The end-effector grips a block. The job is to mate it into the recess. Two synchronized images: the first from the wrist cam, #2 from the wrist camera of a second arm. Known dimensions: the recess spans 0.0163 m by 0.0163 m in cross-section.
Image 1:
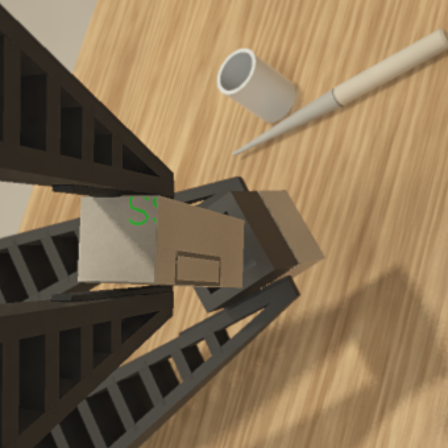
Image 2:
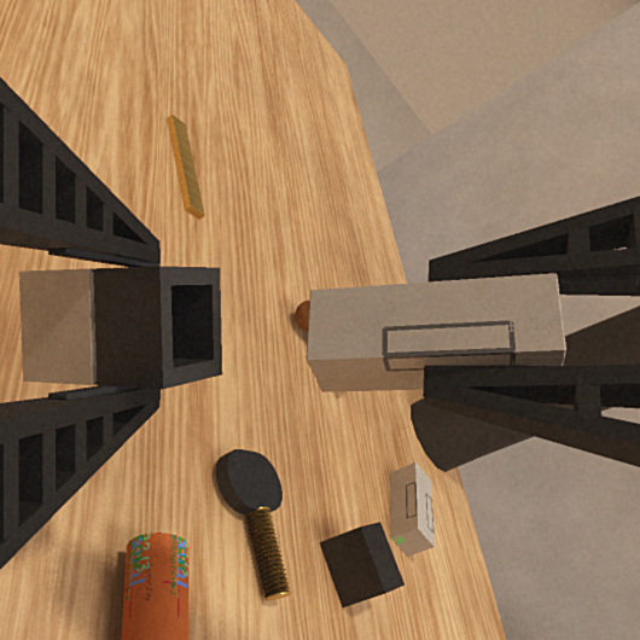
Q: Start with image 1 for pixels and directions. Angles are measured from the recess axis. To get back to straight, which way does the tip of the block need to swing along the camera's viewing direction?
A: Toward the camera
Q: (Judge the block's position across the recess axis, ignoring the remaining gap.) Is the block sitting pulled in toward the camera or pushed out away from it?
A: Pulled in toward the camera, 11.1 mm.
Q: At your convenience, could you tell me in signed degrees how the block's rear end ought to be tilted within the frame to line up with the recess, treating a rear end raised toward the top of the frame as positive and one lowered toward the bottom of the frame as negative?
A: -7°
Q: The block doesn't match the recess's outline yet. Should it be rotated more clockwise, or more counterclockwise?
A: It should be rotated more counterclockwise.
